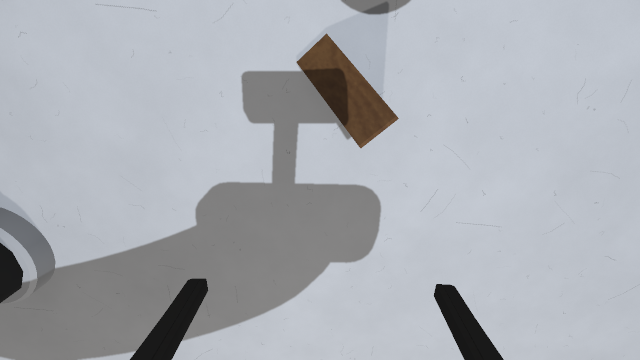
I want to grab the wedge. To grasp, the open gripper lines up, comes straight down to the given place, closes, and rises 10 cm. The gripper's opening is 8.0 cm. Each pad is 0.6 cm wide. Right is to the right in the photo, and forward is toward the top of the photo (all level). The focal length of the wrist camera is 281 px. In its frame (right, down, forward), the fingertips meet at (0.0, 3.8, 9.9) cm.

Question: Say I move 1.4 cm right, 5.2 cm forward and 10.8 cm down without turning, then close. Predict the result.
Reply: It's held firmly, and lifts cleanly.
